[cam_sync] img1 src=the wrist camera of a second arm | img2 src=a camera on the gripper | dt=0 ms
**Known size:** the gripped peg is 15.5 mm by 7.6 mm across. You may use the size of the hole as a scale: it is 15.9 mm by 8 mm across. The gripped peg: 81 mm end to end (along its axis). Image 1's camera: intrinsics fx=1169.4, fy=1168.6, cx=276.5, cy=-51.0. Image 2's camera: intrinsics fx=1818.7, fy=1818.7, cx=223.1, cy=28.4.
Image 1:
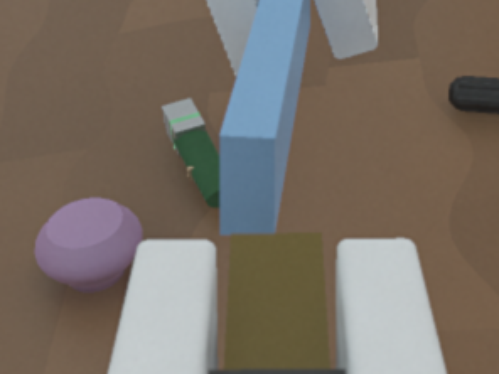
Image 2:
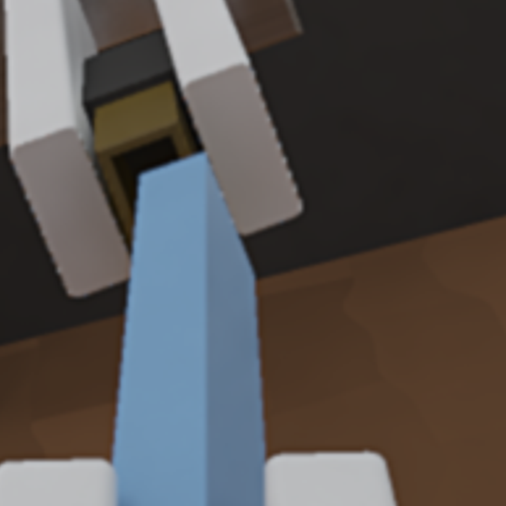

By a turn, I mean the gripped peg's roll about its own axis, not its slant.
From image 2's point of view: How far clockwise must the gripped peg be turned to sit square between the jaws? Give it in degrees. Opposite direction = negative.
20
